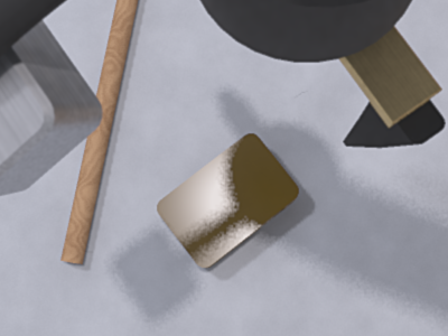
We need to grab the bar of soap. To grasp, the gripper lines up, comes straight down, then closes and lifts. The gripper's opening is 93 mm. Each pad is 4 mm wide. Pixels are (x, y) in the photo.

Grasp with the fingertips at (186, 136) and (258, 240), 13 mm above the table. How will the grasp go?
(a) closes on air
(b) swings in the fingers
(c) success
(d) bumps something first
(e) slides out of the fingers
c
